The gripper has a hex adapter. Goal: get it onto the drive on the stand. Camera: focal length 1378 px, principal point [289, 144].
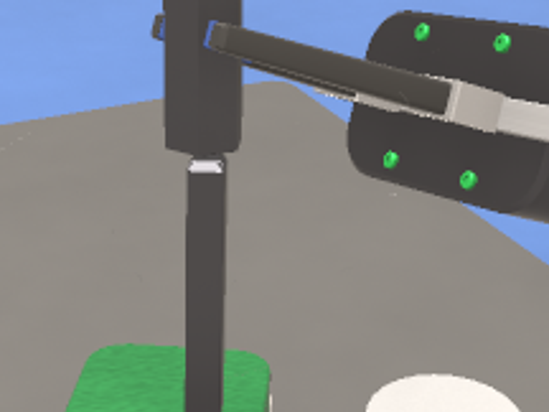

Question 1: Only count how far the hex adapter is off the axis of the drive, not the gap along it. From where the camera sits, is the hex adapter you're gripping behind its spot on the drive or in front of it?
Behind
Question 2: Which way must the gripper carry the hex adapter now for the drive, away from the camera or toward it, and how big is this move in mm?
Toward the camera, 9.7 mm.
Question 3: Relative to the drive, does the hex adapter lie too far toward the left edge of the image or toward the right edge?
It lies too far toward the left edge.
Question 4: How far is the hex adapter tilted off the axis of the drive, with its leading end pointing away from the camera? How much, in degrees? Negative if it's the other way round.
0
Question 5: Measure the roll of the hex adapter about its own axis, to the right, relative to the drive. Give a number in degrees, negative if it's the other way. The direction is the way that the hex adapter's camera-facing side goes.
-31
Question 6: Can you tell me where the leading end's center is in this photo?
[203, 143]
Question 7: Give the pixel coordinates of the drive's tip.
[207, 157]
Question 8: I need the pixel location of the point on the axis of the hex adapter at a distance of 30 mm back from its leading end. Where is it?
[203, 29]
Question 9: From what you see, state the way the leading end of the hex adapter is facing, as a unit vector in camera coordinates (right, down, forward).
[-0.02, 0.95, 0.32]
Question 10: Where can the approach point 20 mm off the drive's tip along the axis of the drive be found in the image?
[208, 80]
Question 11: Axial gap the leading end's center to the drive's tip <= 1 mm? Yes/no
Yes
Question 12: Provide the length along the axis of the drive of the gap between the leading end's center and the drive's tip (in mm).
0.3 mm
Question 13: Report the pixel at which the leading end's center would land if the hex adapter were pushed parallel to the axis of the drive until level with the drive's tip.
[203, 144]
